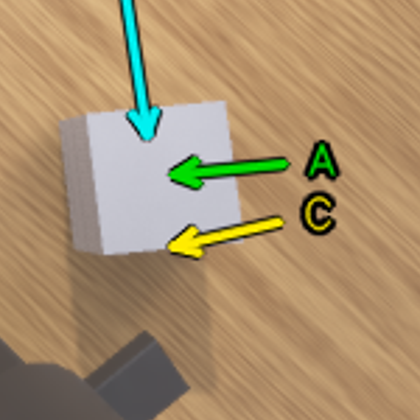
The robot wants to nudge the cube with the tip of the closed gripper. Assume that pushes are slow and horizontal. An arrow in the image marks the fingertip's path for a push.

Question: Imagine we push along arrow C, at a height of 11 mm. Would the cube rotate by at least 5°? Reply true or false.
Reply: true
